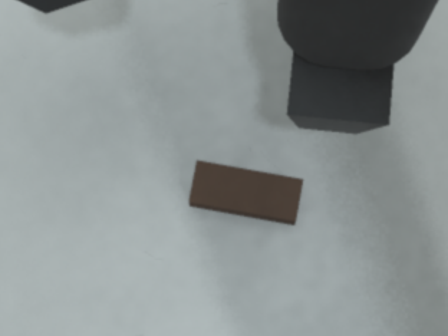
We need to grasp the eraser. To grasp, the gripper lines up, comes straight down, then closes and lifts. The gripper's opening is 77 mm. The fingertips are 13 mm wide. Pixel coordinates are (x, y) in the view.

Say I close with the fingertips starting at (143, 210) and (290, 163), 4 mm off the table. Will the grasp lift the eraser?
Yes.
